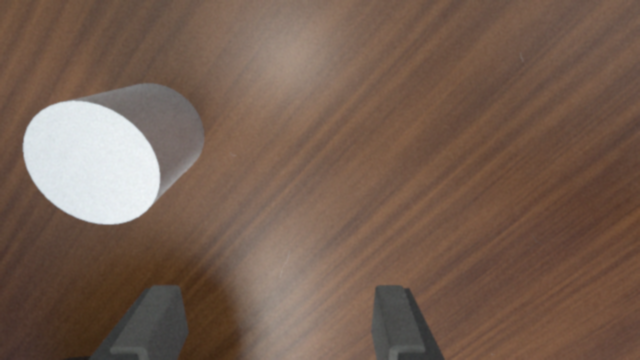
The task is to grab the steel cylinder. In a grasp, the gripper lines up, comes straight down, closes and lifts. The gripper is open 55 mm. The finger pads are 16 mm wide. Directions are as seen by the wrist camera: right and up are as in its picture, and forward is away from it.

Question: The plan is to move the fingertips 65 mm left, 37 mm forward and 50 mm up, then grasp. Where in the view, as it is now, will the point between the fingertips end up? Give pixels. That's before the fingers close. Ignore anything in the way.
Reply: (130, 149)

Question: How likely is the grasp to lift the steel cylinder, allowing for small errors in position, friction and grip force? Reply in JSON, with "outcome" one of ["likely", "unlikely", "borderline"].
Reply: {"outcome": "likely"}
